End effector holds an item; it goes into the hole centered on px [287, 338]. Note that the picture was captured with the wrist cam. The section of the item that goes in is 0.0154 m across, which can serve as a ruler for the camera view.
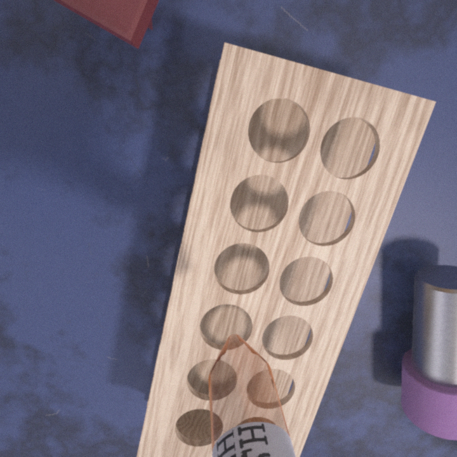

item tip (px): x=234, y=339
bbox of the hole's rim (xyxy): [262, 315, 313, 359]
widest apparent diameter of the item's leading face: 14 px
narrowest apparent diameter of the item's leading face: 11 px
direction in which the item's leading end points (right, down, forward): [-0.09, -0.37, 0.92]
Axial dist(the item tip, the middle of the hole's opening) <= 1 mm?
no
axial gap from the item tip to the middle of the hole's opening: 25.9 mm
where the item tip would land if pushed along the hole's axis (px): x=228, y=294
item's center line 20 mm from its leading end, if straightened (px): x=241, y=393
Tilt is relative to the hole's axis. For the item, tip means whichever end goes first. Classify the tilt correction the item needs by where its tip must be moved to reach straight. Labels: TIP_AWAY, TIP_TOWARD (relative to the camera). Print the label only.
TIP_AWAY
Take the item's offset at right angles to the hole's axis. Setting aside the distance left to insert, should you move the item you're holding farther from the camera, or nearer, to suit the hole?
Farther
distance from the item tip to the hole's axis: 28.8 mm
